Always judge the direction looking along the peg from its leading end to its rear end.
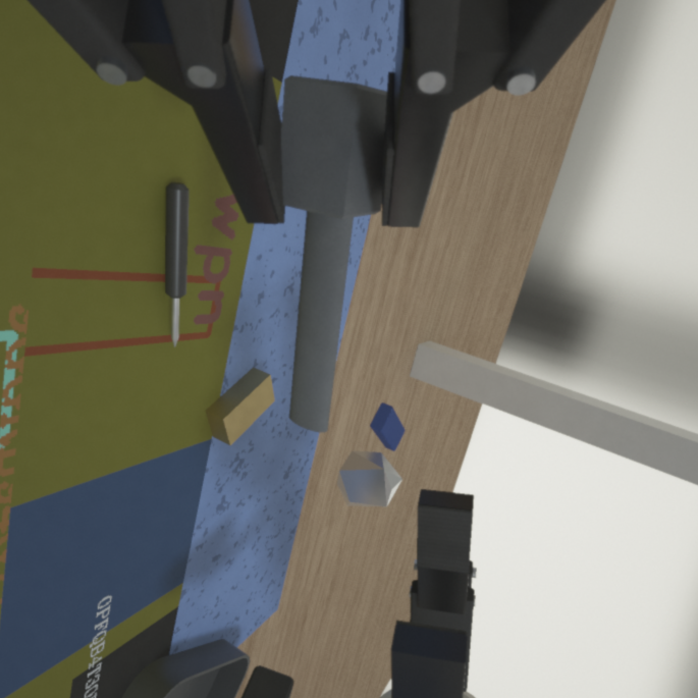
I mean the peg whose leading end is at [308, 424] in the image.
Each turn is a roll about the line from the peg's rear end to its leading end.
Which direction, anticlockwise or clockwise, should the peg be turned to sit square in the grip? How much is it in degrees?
28.4 deg clockwise
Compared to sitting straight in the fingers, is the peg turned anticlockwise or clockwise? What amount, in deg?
28.4 deg anticlockwise
